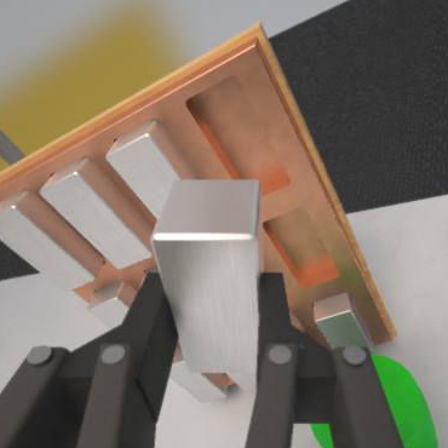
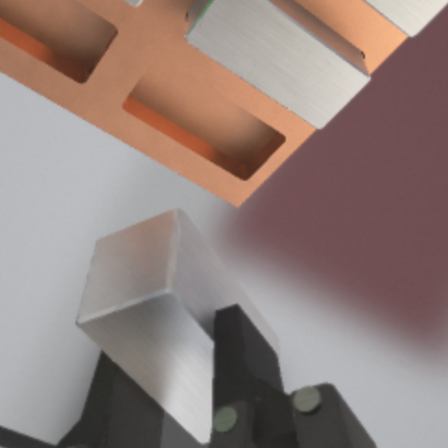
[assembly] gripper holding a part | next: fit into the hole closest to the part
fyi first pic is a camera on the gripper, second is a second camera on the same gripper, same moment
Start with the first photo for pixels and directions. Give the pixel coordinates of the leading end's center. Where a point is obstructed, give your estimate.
[225, 256]
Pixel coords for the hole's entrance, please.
[242, 145]
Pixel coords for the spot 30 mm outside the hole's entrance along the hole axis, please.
[236, 179]
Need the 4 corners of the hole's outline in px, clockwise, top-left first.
[183, 101], [235, 73], [292, 183], [247, 202]
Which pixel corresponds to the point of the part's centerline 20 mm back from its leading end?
[218, 303]
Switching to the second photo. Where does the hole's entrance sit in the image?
[205, 123]
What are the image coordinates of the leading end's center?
[193, 292]
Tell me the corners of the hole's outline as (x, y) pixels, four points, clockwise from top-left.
[158, 53], [289, 138], [245, 182], [119, 107]
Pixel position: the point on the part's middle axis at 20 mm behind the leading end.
[189, 359]
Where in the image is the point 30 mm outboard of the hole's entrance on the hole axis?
[201, 175]
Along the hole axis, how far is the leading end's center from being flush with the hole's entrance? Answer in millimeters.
78 mm
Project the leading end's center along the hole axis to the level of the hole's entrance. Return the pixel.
[205, 124]
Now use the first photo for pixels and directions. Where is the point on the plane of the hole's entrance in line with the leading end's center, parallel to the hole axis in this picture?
[242, 144]
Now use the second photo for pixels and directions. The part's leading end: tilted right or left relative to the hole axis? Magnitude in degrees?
0 deg
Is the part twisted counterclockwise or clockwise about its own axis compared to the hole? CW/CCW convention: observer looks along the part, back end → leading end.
clockwise
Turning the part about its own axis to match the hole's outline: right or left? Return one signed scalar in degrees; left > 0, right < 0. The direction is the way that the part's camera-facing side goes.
26
